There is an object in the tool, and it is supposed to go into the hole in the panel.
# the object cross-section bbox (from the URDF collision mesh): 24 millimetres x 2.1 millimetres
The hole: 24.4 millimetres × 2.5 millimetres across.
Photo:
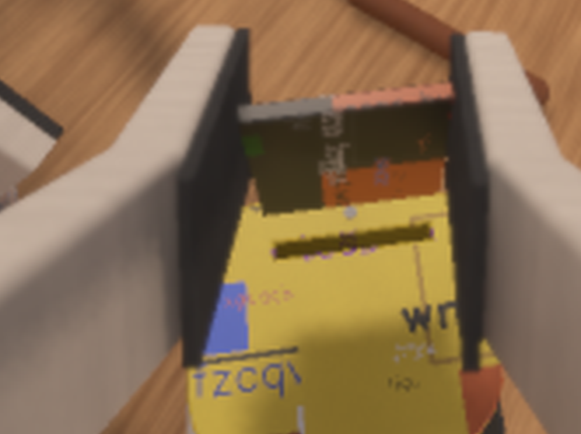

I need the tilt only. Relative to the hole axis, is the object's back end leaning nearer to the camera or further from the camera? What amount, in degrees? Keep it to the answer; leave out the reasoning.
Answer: 0°
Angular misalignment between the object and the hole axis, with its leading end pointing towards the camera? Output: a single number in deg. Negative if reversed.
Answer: 0
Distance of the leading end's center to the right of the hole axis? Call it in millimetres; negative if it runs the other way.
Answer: 0.0
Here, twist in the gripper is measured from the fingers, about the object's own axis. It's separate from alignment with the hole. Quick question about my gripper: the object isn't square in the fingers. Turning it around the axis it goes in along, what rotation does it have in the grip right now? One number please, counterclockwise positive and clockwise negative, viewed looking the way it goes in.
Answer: 8°
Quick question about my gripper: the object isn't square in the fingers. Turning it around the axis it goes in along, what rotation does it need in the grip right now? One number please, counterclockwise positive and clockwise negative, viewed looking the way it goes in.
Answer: -8°
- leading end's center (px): (351, 198)
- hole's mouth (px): (353, 240)
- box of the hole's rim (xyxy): [273, 223, 431, 259]
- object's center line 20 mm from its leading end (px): (348, 142)
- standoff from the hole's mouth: 22.5 mm
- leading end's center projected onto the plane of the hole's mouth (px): (353, 247)
